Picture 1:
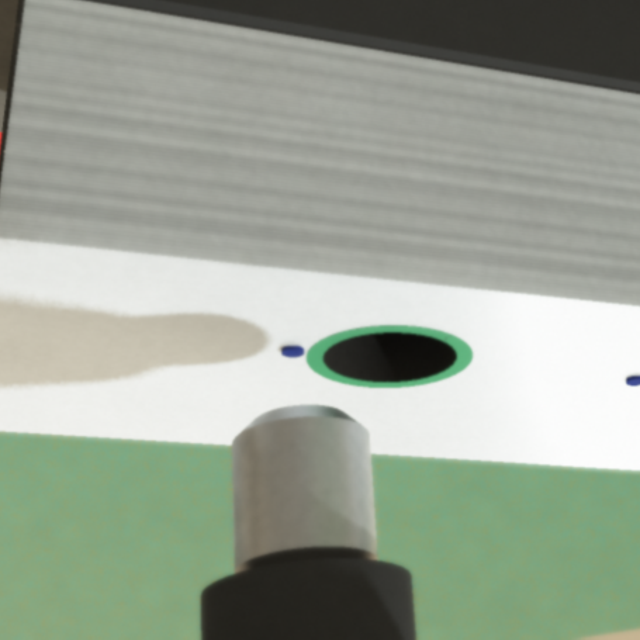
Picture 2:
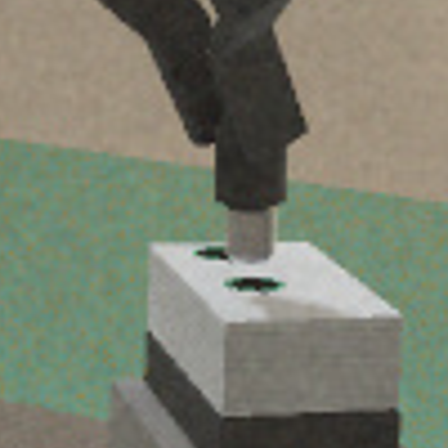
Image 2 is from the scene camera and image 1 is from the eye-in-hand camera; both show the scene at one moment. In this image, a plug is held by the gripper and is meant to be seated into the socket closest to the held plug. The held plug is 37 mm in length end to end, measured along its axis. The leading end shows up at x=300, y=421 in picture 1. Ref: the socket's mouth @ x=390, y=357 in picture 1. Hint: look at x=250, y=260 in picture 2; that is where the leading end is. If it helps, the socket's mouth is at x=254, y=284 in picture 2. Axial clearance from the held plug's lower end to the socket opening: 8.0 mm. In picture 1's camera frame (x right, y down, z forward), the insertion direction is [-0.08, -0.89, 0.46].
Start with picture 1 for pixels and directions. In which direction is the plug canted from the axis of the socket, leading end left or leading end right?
left
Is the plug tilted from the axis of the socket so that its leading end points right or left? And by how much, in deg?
left, 4 deg
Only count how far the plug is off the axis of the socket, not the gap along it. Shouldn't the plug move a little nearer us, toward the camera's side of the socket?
No
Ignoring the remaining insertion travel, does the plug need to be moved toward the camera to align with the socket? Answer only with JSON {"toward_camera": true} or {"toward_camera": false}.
{"toward_camera": false}
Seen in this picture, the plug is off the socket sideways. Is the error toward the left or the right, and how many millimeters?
Toward the left, 7.6 mm
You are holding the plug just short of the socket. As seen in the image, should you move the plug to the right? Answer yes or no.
Yes
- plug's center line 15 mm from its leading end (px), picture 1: x=308, y=600
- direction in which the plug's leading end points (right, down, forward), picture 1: [-0.14, -0.88, 0.45]
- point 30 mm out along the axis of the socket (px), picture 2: x=259, y=161
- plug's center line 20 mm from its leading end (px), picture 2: x=250, y=176
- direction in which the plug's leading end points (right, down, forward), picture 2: [-0.01, 0.99, 0.15]
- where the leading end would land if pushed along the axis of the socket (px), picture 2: x=249, y=293
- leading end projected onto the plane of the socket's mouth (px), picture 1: x=302, y=333
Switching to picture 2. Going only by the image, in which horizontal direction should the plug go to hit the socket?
Rightward
